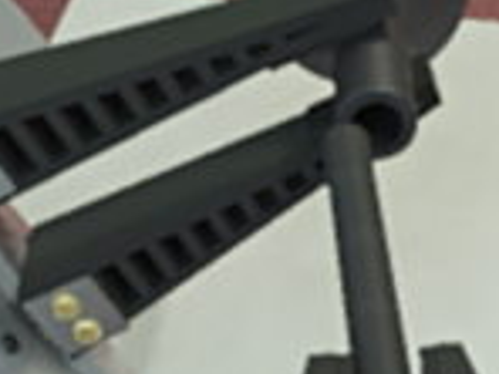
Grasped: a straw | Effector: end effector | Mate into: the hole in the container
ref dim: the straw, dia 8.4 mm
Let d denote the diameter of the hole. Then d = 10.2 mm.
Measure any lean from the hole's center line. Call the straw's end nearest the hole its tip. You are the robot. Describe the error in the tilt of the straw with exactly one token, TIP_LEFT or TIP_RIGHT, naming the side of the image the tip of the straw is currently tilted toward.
TIP_LEFT
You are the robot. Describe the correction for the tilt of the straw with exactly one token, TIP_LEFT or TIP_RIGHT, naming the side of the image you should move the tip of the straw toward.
TIP_RIGHT
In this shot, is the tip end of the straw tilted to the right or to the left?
It's tilted to the left.
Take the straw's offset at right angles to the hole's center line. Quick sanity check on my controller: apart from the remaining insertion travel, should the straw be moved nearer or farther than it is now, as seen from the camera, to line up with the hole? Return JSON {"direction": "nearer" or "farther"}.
{"direction": "farther"}
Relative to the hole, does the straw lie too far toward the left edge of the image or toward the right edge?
It lies too far toward the left edge.
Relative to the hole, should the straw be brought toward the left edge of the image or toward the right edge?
It should be brought toward the right edge.
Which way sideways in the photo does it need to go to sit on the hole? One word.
right
